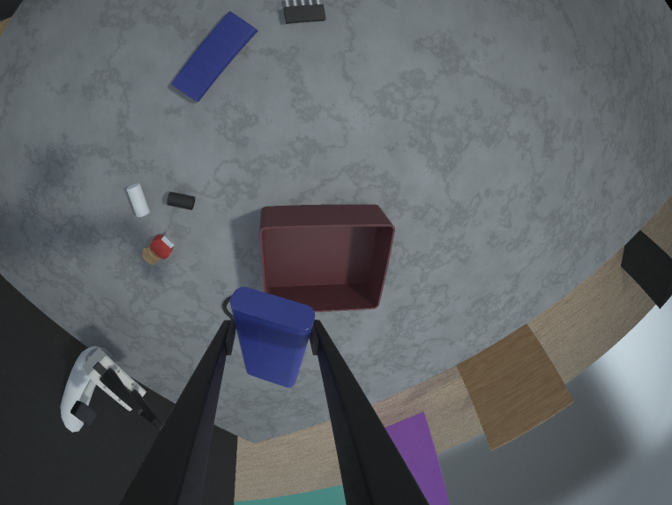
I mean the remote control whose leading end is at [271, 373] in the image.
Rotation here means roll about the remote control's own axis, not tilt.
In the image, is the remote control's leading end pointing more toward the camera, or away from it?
Away
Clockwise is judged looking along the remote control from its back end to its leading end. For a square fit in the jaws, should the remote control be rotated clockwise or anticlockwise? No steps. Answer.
Anticlockwise
